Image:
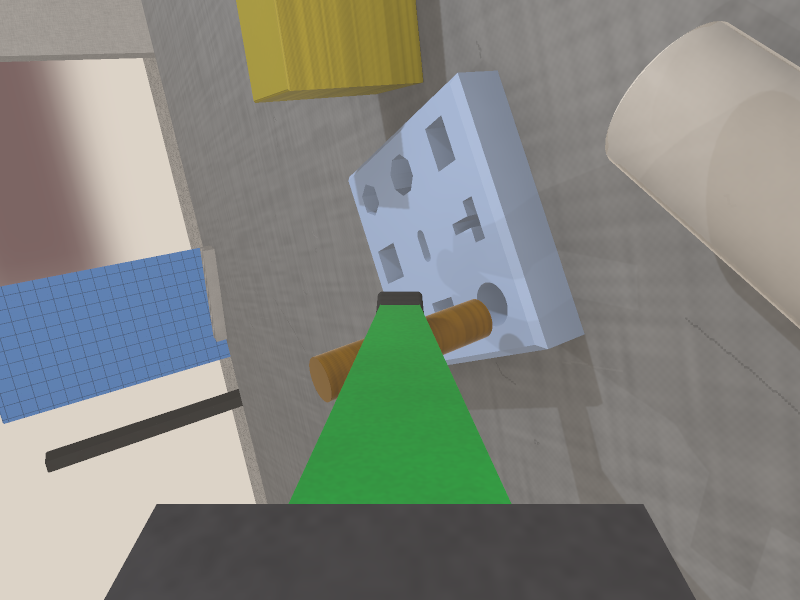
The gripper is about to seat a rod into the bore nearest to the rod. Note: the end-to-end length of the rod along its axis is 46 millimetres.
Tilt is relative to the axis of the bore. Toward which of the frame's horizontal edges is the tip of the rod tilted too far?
Toward the top edge
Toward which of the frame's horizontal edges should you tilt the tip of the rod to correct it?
Toward the bottom edge
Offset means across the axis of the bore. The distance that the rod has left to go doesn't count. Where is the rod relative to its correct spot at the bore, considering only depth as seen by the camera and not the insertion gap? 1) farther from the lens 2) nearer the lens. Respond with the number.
2
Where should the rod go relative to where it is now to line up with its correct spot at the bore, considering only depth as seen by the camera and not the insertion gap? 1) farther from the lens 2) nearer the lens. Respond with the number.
1
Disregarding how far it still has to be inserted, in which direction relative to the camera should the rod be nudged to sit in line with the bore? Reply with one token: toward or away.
away
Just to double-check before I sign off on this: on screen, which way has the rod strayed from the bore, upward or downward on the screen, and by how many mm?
Downward, 2.4 mm
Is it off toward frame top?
No
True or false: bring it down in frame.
False
